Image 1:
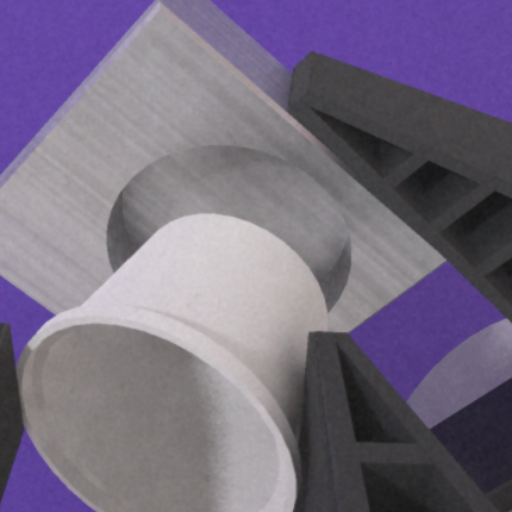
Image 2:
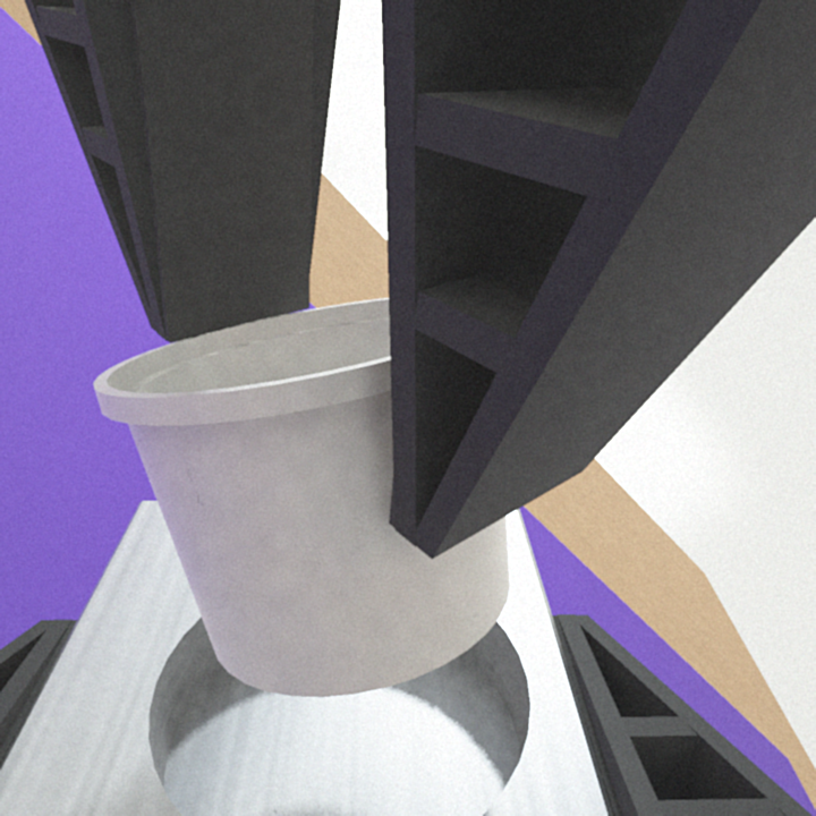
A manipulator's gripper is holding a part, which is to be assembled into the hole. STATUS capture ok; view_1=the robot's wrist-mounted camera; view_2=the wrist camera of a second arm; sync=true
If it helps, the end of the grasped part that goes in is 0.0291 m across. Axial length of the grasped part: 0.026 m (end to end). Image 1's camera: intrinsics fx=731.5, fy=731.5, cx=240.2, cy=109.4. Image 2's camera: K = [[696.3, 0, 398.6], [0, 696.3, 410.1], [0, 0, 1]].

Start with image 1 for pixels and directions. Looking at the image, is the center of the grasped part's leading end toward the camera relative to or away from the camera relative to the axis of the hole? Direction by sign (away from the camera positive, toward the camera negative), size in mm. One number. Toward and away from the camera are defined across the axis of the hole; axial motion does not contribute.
-1.4
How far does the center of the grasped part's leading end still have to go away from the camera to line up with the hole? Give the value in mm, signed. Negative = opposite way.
+1.4
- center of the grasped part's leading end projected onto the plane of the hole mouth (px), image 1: [238, 248]
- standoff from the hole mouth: 12.5 mm
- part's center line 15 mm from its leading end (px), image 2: [331, 452]
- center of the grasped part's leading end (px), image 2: [361, 594]
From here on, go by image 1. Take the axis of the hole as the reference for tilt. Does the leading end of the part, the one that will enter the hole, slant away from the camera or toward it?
toward
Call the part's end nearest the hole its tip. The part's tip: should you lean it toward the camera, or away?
away
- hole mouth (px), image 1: [227, 253]
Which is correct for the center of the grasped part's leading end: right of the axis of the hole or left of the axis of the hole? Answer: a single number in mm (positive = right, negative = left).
+1.7
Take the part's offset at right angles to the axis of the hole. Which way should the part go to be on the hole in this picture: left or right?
left
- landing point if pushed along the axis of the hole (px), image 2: [363, 685]
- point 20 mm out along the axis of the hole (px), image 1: [210, 342]
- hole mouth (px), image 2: [343, 680]
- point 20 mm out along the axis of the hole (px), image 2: [337, 529]
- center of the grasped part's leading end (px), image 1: [229, 300]
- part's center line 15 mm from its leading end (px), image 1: [187, 373]
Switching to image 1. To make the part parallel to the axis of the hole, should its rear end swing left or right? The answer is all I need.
right
